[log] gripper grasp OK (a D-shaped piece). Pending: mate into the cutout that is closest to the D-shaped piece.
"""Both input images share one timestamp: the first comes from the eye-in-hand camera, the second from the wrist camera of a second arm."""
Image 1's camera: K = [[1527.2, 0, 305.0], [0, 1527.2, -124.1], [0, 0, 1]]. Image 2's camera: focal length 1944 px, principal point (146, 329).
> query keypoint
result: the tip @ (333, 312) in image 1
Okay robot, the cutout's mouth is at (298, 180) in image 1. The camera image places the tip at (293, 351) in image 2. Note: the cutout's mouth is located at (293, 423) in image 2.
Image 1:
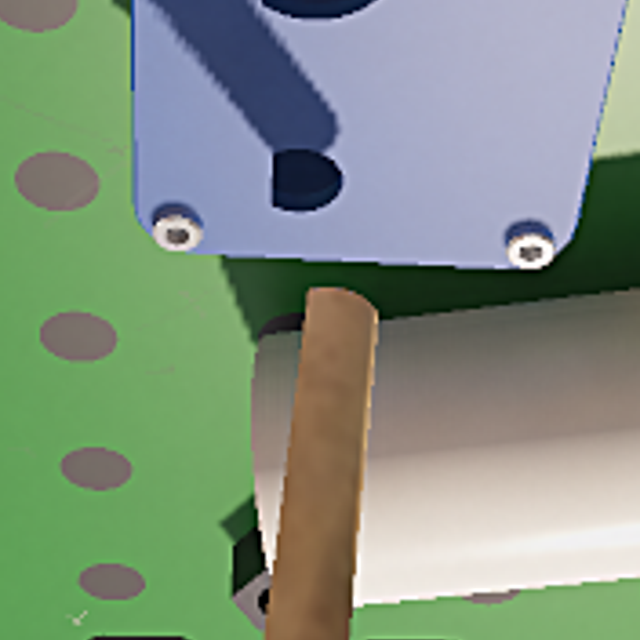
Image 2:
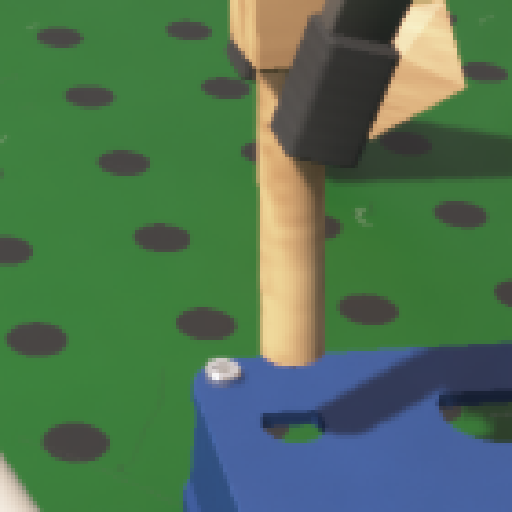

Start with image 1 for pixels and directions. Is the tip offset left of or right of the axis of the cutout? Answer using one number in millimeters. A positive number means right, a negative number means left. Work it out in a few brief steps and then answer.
Tip at (333, 312), cutout at (298, 180)
Gap along the axis ≈ 16.9 mm
Pushed straight in, it lands at (333, 199)
Its miss has a component of 34.6 px right
Scale that way ≈ 8.35 px/mm
Offset = 34.6 / 8.35 = 4.1 mm
So: +4.1
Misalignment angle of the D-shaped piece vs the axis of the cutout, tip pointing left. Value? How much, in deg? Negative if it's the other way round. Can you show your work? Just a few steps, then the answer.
Tip at (333, 312)
30 mm back along its center line: (303, 577)
If it were straight, that would be at (334, 566)
The difference has a component of 30.5 px left
At about 10.47 px/mm, that's 30.5 / 10.47 = 2.9 mm
Its tail end leans asin(2.9 / 30) = 6° that way, so its tip points right
So: -6
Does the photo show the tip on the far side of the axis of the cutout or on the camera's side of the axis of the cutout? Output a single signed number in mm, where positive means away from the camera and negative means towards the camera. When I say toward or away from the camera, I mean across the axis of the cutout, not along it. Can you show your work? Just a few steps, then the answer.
Image 1: tip at (333, 312), cutout at (298, 180)
Image 2: tip at (293, 351), cutout at (293, 423)
Let g be the gap along the axis, d the offset away from image 1's camera, and s the offset to the right in image 1
s ≈ 4.1 mm
In image 1 it looks 14.3 mm out along the axis: 0.72 g + 0.7 d - 0.01 s = 14.3
In image 2 it looks 11.0 mm out along the axis: 0.82 g - 0.21 d - 0.53 s = 11.0
Solving: g = 16.9 mm, d = 3.1 mm
So: +3.1
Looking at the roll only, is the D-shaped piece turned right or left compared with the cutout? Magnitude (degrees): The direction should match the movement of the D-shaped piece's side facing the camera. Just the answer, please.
left, 2°
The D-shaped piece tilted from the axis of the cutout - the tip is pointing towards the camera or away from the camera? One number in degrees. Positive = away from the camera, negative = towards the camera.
-5
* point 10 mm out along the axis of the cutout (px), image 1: (297, 245)
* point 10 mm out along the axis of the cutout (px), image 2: (299, 372)
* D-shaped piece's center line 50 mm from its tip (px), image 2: (290, 45)
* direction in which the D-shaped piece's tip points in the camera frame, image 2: [0.04, 0.88, 0.48]
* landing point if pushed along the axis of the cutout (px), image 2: (283, 440)
